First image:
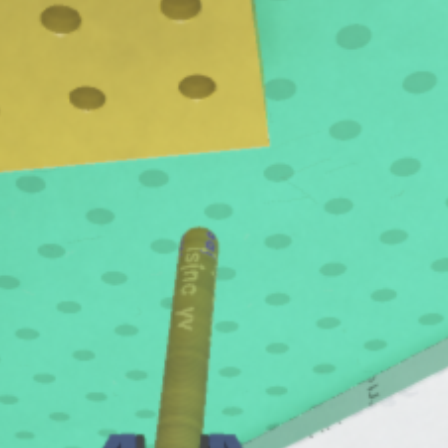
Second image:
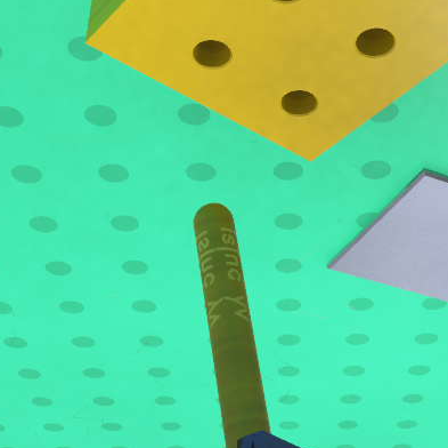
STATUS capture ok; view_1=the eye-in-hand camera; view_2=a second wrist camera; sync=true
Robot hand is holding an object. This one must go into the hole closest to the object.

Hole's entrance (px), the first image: [196, 88]
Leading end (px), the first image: [200, 231]
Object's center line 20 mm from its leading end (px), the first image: [188, 349]
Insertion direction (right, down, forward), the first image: [0.00, -0.78, 0.62]
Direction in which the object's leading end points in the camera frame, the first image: [0.10, -0.69, 0.72]
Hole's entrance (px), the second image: [211, 54]
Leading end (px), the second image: [211, 206]
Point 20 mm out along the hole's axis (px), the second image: [207, 155]
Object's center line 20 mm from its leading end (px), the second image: [232, 336]
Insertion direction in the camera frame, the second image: [0.00, -0.78, 0.62]
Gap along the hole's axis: 28.2 mm
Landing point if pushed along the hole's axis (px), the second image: [217, 59]
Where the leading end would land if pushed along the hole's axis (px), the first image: [197, 82]

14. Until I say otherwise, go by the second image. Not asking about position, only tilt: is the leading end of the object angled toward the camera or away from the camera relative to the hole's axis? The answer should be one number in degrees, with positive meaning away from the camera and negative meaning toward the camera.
-1

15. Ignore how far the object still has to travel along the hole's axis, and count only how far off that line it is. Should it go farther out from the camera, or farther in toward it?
Farther in toward the camera, 1.0 mm.

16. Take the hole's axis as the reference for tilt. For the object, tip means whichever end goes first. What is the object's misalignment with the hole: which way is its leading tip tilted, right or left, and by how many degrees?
Left, 10 degrees

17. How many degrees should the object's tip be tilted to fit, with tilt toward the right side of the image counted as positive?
10°

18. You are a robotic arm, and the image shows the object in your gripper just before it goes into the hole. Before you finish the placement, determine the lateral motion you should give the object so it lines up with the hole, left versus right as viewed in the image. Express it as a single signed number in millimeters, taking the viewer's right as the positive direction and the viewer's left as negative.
-0.9 mm
